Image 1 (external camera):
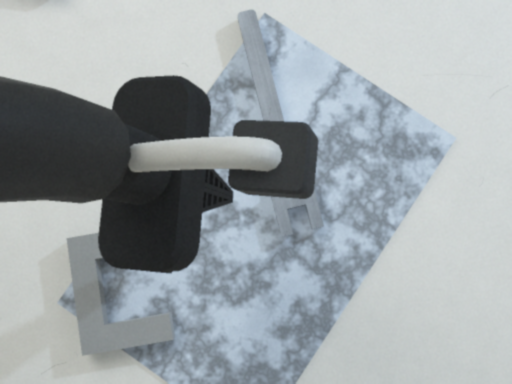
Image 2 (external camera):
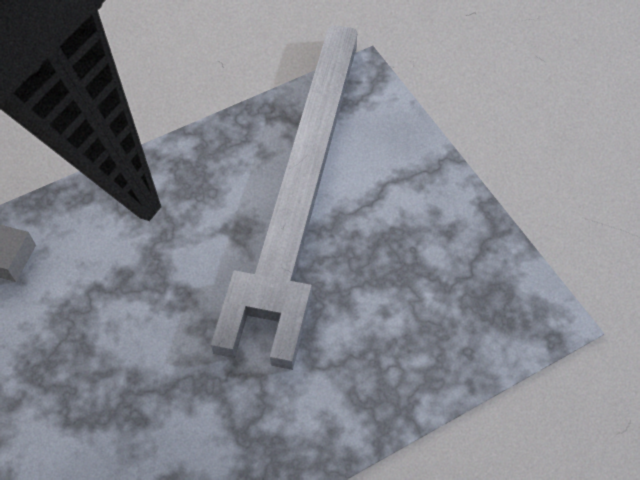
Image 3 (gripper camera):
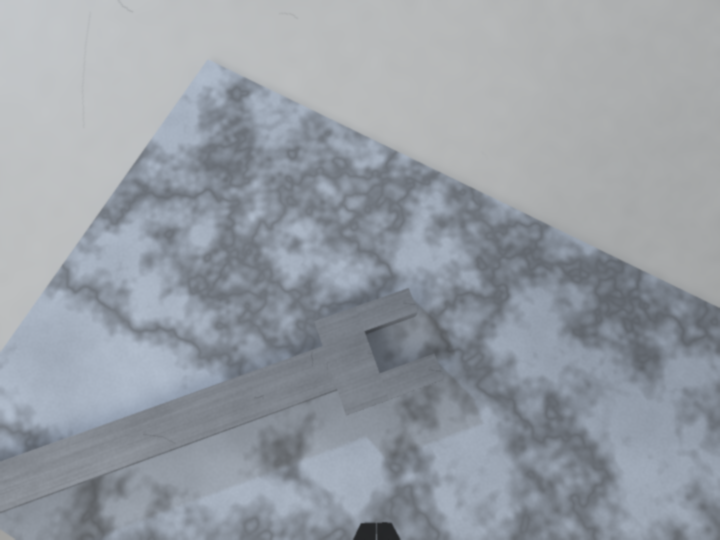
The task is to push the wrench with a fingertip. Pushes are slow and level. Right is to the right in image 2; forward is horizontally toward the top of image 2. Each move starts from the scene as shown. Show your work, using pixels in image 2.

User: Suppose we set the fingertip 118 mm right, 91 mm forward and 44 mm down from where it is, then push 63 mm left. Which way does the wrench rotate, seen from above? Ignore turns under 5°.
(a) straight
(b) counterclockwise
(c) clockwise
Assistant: Center of mass: [298, 191]
Path: [400, 114] to [284, 115]
Looking along the push, its line passes 50 mm right of the center of mass.
Pushing on the right turns it counterclockwise.
Answer: b

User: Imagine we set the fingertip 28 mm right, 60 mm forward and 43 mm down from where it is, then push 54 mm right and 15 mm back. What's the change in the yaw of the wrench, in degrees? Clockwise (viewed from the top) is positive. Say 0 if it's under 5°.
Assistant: Center of mass: [298, 191]
Path: [230, 161] to [334, 184]
Looking along the push, its line passes 9 mm left of the center of mass.
Pushing on the left turns it clockwise.
Answer: 17
